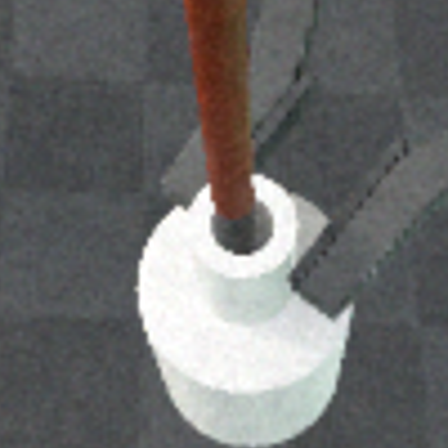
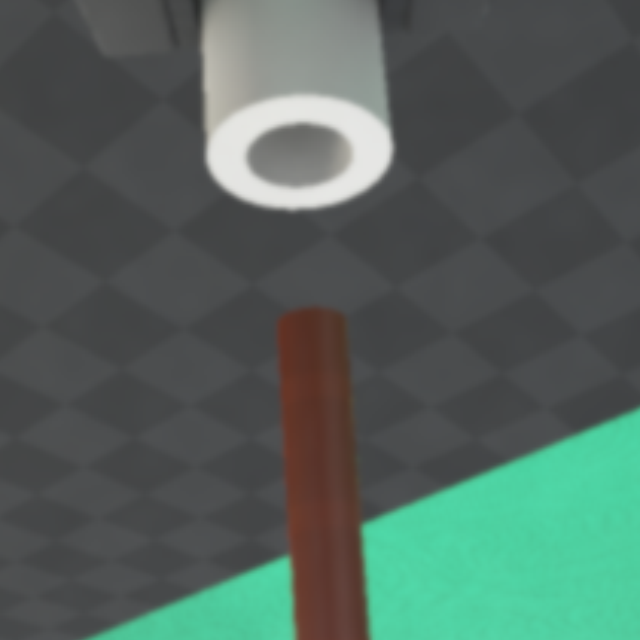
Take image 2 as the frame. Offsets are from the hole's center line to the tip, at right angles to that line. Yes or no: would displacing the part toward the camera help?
Yes
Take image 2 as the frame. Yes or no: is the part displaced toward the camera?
No
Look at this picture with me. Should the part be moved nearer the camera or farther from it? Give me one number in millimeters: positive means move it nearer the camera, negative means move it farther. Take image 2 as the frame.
+2 mm
